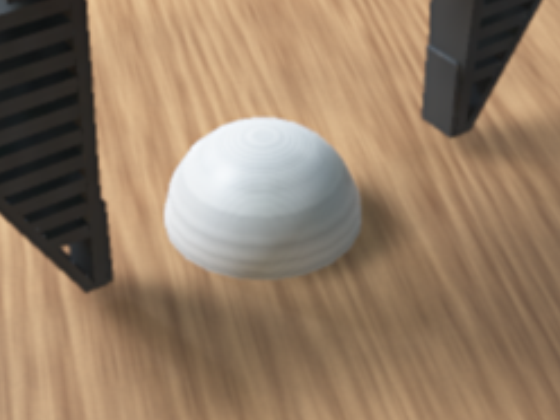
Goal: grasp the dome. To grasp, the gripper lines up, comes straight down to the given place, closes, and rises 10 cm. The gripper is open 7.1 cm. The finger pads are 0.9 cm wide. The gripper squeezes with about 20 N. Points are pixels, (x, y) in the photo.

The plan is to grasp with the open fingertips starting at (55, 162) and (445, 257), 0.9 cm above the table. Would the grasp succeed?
No.
